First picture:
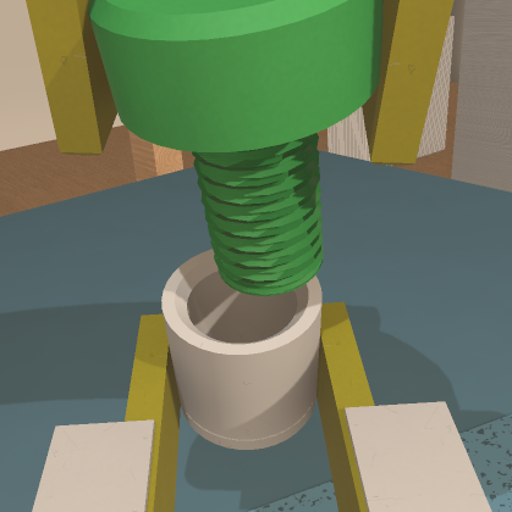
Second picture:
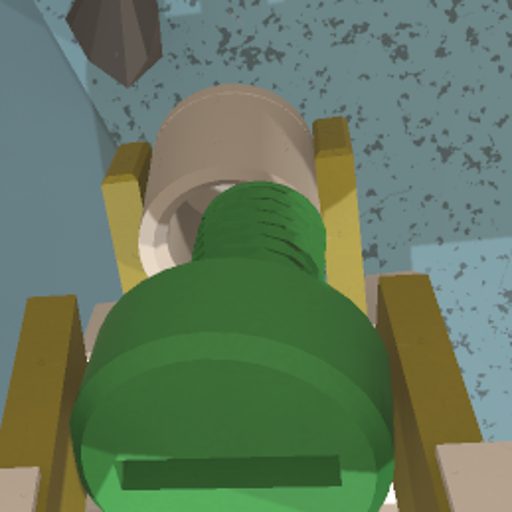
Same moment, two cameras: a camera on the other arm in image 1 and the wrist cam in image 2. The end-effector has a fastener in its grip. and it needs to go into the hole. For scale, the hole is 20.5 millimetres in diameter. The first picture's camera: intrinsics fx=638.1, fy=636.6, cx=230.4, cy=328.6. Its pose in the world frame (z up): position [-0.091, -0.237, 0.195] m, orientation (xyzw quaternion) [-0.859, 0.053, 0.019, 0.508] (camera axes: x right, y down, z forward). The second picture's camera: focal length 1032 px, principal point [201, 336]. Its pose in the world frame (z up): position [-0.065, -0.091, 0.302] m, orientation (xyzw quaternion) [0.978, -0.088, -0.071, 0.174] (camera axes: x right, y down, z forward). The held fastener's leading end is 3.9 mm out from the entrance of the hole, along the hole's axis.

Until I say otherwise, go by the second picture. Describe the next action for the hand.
Tilt the fastener's rear end 4.8° right, pivoting on its leading end. Shift the fastener 4.9 mm left and 5.0 mm away from the camera. Then guide it straight in.
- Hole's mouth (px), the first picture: [241, 294]
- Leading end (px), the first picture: [270, 261]
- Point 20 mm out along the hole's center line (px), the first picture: [235, 204]
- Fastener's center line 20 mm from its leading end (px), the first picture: [257, 167]
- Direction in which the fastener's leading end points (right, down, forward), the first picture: [0.14, 0.68, 0.72]
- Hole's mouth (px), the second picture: [230, 247]
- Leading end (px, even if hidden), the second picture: [262, 234]
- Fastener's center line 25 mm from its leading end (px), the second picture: [247, 335]
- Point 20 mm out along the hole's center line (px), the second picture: [227, 324]
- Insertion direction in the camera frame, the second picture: [0.04, -0.62, 0.79]
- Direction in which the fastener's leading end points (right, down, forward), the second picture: [0.13, -0.62, 0.78]
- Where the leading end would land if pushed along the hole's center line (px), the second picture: [262, 221]
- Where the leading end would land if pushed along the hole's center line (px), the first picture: [270, 277]
